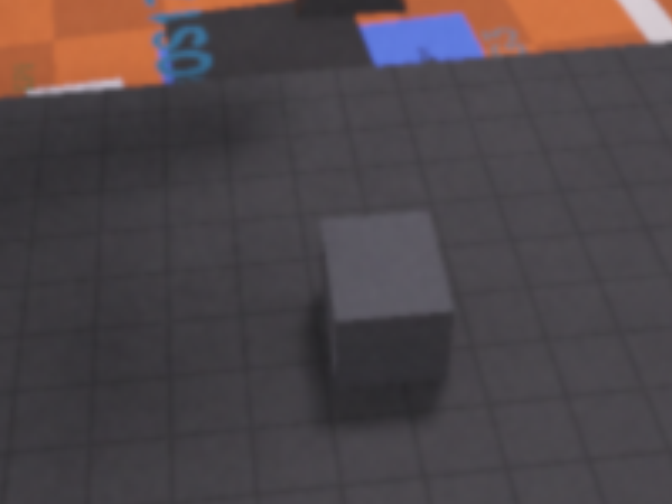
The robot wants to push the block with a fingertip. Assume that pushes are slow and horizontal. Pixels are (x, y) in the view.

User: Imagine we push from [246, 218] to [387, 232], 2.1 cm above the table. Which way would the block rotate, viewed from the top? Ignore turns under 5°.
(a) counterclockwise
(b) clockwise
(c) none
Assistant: b
